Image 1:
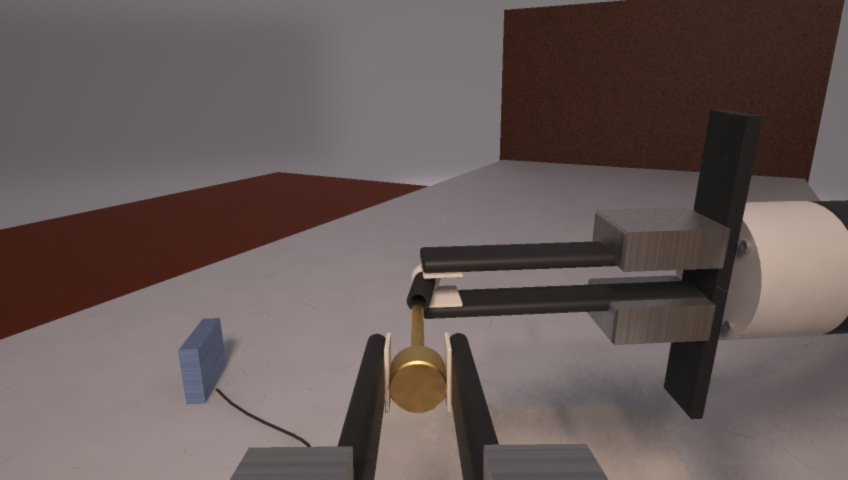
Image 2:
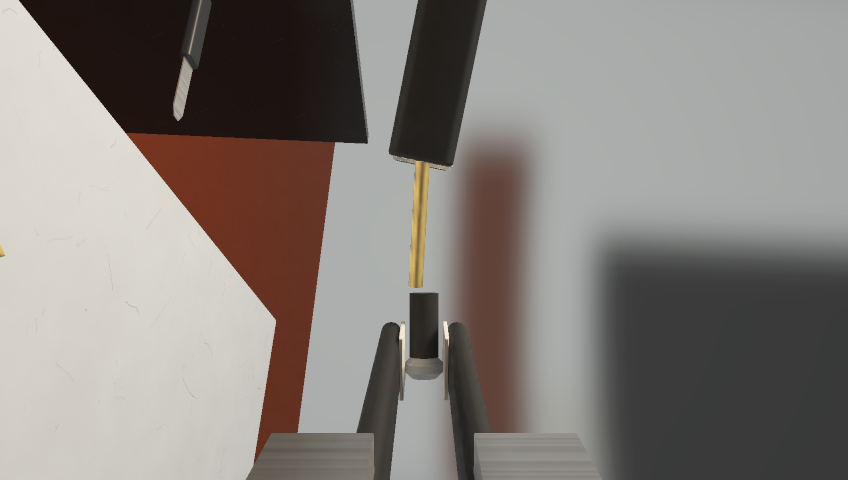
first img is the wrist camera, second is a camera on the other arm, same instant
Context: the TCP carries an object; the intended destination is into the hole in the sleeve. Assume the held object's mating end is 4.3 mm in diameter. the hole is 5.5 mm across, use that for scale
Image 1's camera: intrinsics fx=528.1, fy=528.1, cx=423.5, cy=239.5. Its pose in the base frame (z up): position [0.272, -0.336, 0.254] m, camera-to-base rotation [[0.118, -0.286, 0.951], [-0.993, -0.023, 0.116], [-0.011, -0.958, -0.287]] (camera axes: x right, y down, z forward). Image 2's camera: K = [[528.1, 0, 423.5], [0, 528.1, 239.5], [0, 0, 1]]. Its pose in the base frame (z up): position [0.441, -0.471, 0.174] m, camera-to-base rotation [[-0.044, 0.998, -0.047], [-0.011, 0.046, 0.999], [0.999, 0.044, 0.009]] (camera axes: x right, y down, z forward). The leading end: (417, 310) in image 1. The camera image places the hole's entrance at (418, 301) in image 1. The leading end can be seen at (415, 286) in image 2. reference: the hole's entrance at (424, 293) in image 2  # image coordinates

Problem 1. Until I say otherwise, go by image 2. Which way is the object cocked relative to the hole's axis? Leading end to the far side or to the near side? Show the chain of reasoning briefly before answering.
If it were straight, the object would be seen about 88° from end-on
It's seen about 80° from end-on
Its tail end leans 88 - 80 = 8° to the near side, so its leading end points to the far side
So: Far side
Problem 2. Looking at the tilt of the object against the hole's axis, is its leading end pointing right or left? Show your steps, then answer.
Leading end at (415, 286)
30 mm back along its center line: (421, 186)
If it were straight, that would be at (415, 187)
The difference has a component of 5.6 px right
At about 3.34 px/mm, that's 5.6 / 3.34 = 1.7 mm
Its tail end leans asin(1.7 / 30) = 3° that way, so its leading end points left
So: Left
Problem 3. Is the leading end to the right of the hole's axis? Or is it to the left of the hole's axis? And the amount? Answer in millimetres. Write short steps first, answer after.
Leading end at (415, 286), hole at (424, 293)
Gap along the axis ≈ 1.9 mm
Pushed straight in, it lands at (415, 293)
Its miss has a component of 8.4 px left
Scale that way ≈ 3.33 px/mm
Offset = 8.4 / 3.33 = 2.5 mm
So: Left, 2.5 mm
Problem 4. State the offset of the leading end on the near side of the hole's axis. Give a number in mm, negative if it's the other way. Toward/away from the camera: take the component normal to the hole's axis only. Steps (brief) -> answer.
Image 2: leading end at (415, 286), hole at (424, 293)
Image 1: leading end at (417, 310), hole at (418, 301)
Let g be the gap along the axis, d the offset away from image 2's camera, and s the offset to the right in image 2
s ≈ -2.5 mm
In image 2 it looks 1.9 mm out along the axis: 1.0 g + 0.04 d = 1.9
In image 1 it looks 0.6 mm across the axis (right is positive): -0.96 d - 0.29 s = 0.6
Solving: g = 1.9 mm, d = 0.1 mm
So: -0.1
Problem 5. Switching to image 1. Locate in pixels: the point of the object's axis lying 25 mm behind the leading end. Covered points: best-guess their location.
(417, 341)
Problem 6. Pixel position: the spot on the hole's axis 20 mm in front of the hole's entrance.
(410, 328)
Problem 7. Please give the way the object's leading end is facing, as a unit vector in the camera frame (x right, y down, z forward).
[-0.01, -0.27, 0.96]
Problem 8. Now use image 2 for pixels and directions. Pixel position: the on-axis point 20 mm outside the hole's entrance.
(424, 226)
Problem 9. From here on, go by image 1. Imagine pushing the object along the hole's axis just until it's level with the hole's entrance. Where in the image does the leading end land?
(418, 307)
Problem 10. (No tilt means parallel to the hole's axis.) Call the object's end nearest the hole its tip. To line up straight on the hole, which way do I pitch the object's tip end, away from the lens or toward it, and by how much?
Toward the lens, 5°
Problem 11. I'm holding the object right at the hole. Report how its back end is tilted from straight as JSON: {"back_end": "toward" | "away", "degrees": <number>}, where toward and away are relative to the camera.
{"back_end": "toward", "degrees": 5}
